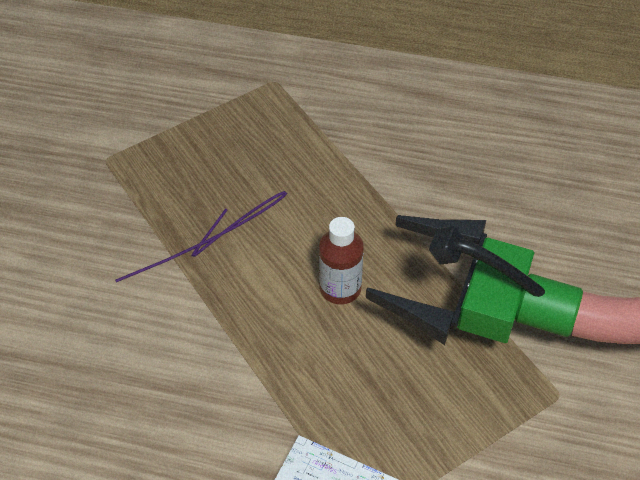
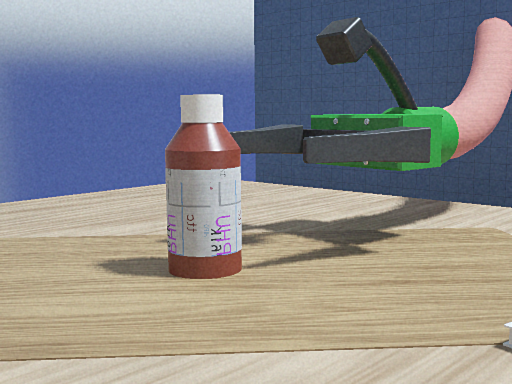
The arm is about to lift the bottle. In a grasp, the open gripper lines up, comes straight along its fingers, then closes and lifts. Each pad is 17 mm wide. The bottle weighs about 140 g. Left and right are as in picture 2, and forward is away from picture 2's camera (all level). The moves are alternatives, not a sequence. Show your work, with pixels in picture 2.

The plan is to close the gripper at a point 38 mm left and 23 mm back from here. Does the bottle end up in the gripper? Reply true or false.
Open fingertips: [160, 146] and [245, 153]
Their height above the table: 82 mm
Way in: clear.
The fingers overlap it by 21 mm from their tips.
Width at the pads: 49 mm
Once gripped, the pads press on it about 10° from head-on.
Weight: about 140 g
Center of mass: [203, 196]
The pads can hold that.
Answer: true

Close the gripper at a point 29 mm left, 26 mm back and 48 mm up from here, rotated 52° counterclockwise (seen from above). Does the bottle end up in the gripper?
Open fingertips: [131, 79] and [285, 78]
Their height above the table: 130 mm
Way in: clear.
Between the pads: nothing. They close 2 mm to the side of it.
Answer: No
